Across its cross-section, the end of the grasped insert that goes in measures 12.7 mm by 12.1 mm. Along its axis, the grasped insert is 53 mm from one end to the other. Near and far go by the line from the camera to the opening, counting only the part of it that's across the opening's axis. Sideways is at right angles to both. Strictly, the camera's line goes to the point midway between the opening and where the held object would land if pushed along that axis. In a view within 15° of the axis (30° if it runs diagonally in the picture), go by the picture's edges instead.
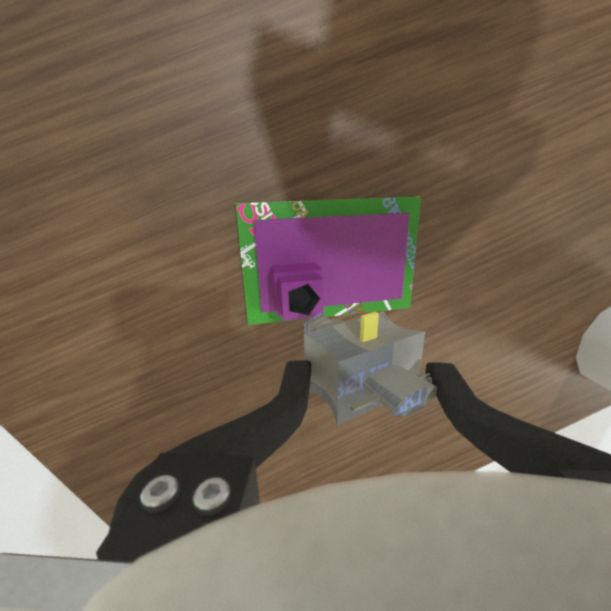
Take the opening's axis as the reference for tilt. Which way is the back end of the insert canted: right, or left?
It's canted right.

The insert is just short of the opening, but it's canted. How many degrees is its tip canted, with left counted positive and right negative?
+16.2°

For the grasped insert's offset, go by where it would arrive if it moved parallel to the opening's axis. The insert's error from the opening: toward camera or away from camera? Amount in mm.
Away from camera, 4.9 mm.

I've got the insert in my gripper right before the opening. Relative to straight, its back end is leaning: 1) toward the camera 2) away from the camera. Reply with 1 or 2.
2

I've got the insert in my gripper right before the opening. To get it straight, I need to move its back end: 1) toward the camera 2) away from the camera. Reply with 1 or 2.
1

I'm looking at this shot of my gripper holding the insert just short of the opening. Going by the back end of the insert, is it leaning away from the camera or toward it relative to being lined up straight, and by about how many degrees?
Away from the camera, 8.7°
